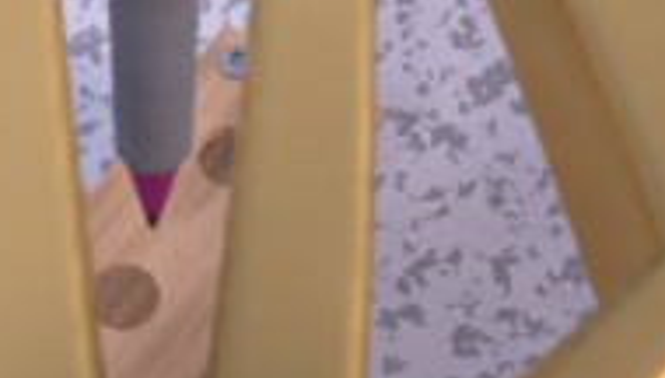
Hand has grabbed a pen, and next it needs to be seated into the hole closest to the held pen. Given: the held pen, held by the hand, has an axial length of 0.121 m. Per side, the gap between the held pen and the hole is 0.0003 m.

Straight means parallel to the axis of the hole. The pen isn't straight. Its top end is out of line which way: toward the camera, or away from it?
away
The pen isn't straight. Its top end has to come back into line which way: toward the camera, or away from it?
toward
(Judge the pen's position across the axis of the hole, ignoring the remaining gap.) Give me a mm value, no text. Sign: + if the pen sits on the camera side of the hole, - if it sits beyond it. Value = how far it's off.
-8.1
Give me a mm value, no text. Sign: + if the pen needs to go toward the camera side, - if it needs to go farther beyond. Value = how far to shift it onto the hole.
8.1
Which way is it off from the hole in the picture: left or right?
Right
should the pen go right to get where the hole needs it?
no
